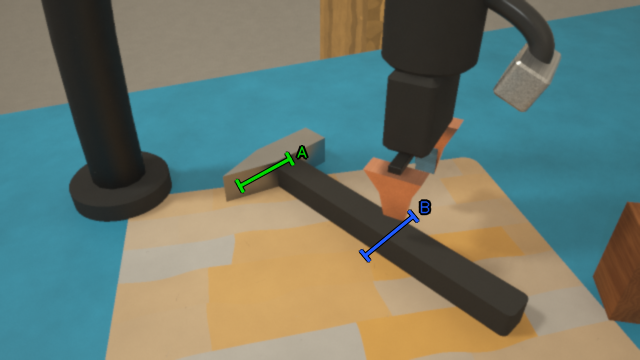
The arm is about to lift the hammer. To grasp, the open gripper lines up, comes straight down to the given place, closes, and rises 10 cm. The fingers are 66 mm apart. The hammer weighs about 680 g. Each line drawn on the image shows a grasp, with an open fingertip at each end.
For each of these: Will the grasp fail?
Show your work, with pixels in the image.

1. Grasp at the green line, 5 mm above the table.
Open fingertips: [239, 186] and [289, 158]
Way in: a finger hits the hammer at [242, 168].
Answer: Yes.
